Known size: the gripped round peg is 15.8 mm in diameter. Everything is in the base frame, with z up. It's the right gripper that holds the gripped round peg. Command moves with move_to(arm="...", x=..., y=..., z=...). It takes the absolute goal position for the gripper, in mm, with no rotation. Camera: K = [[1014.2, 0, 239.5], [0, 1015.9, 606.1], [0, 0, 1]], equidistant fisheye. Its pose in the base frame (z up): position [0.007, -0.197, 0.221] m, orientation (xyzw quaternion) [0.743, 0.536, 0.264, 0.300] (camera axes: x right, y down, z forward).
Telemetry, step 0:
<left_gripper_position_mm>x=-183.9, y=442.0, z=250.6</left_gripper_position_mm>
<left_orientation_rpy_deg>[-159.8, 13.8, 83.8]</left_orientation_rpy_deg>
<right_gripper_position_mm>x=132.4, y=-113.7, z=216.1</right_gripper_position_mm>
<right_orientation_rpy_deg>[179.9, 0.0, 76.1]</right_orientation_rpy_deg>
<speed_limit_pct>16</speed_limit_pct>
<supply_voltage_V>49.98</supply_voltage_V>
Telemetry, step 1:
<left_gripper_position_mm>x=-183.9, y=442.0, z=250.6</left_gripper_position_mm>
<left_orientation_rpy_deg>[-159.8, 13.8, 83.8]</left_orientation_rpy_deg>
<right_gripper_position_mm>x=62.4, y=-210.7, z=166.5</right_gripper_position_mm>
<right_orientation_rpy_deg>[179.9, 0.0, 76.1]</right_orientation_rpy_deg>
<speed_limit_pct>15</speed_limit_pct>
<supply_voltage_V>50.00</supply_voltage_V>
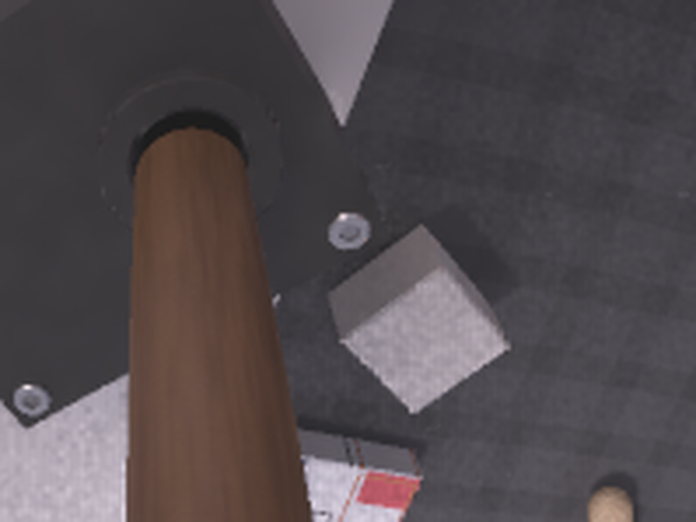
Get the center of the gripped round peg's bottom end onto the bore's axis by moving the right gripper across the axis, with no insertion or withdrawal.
move_to(arm="right", x=62.2, y=-210.5, z=166.5)

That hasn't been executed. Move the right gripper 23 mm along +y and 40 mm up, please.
move_to(arm="right", x=62.4, y=-187.7, z=206.5)

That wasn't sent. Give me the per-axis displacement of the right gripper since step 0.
x=-70.0, y=-97.0, z=-49.6
